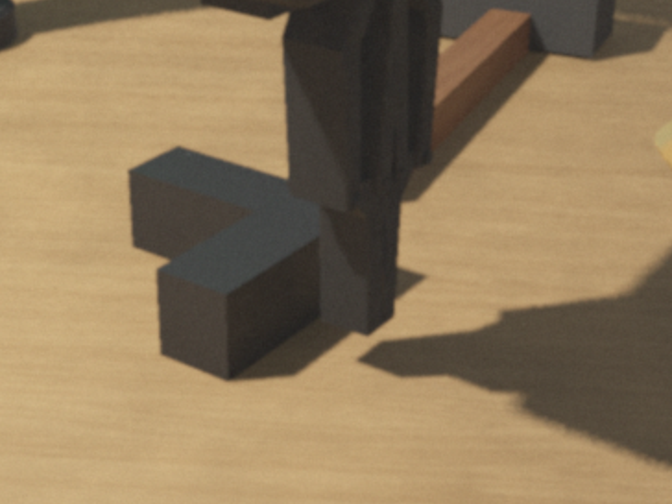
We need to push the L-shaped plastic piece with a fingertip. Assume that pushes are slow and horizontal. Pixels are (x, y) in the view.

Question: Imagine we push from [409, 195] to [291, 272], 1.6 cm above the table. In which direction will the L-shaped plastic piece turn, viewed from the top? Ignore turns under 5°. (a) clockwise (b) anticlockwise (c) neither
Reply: a
